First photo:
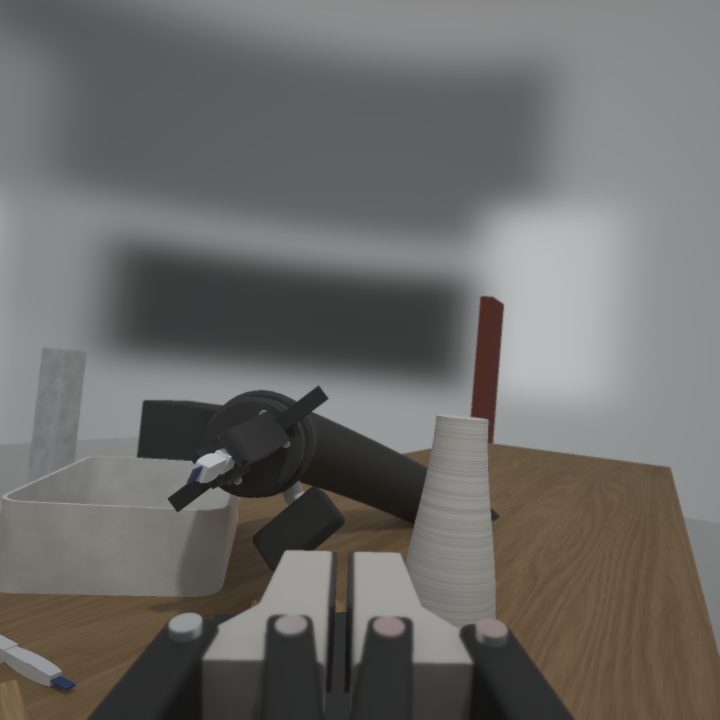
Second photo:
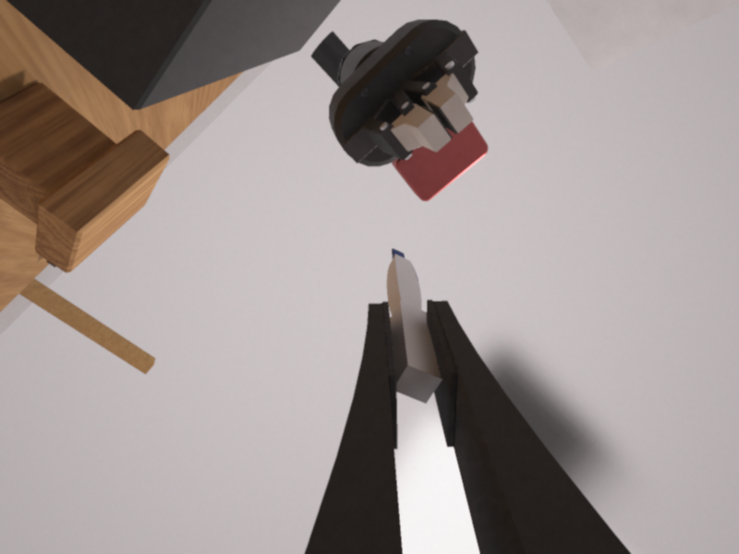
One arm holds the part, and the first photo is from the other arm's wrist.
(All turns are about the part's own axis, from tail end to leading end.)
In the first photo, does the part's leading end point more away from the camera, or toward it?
toward

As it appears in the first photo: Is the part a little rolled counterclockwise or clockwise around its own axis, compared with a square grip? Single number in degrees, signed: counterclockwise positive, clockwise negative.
28
